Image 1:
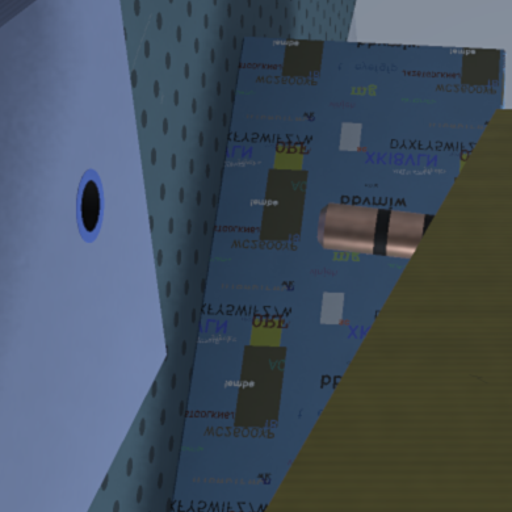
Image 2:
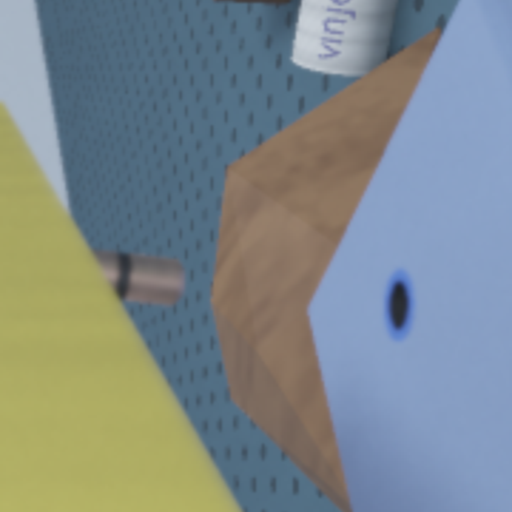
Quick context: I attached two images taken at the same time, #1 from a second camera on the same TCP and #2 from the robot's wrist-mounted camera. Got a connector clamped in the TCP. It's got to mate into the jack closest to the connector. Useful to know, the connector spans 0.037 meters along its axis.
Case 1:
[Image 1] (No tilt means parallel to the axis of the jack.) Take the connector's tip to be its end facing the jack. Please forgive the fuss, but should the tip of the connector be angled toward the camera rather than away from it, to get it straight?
No
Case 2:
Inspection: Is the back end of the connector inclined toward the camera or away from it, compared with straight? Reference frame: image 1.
The back end is inclined 4° away from the camera.
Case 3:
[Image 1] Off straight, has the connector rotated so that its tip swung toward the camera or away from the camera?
Toward the camera
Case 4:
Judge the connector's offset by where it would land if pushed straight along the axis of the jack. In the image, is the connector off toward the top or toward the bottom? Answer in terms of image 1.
Bottom
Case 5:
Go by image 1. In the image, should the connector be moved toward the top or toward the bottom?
Top
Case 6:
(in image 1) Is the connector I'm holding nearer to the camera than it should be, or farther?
It's farther than it should be.
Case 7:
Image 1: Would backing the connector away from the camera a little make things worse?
Yes
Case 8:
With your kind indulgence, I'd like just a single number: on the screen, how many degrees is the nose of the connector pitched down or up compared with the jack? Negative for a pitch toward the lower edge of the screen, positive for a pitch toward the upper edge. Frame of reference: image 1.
+4°
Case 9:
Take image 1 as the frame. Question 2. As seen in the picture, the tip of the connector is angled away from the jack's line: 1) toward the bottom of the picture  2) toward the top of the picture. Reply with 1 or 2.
2
